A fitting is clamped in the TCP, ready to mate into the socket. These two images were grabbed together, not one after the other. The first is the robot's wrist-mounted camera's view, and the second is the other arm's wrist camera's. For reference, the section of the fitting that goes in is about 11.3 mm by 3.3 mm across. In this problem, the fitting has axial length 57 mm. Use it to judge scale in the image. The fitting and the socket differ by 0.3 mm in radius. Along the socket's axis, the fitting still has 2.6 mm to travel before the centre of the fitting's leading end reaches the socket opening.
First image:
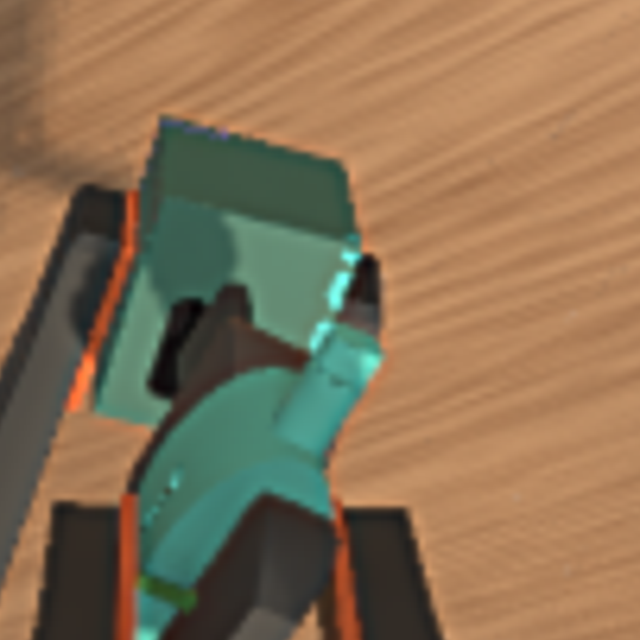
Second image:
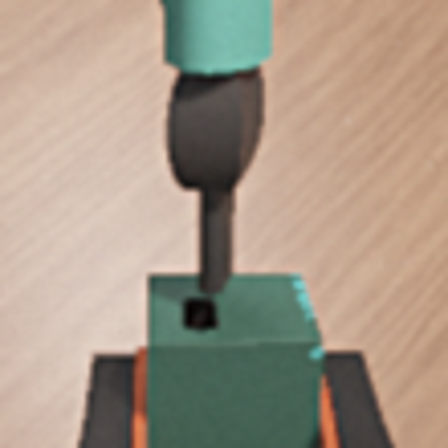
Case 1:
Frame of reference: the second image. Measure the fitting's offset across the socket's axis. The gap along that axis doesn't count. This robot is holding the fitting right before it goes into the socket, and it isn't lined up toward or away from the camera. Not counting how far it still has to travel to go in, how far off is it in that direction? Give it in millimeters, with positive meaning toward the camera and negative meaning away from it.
-5.0 mm
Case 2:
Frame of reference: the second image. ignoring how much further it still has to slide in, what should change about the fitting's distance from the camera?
make it closer
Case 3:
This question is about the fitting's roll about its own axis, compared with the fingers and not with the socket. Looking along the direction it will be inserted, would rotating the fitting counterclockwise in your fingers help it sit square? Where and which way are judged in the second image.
Yes
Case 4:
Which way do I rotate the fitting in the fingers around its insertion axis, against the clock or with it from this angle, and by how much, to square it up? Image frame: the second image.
Against the clock, 26.7°
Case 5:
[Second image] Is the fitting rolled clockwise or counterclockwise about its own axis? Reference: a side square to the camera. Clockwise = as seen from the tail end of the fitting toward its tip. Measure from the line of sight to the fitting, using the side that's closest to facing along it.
Clockwise
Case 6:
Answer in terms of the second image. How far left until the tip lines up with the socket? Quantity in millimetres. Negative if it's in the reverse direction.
1.9
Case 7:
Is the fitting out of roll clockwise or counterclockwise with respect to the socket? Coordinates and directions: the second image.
Clockwise
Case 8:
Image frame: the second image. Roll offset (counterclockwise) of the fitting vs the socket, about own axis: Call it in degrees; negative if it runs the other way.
-12.2
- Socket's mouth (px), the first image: (179, 349)
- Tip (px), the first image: (214, 325)
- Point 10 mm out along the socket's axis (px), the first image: (180, 399)
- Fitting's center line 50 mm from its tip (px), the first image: (232, 624)
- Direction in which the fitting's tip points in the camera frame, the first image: [0.02, -0.26, 0.97]
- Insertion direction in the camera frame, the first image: [0.02, -0.26, 0.97]
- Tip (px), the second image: (215, 280)
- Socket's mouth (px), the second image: (199, 313)
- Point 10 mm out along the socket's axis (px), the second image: (200, 235)
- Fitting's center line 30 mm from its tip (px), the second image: (218, 42)
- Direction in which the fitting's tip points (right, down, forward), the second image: [0.00, 1.00, 0.06]
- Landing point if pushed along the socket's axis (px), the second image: (215, 300)
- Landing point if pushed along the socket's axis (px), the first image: (213, 313)
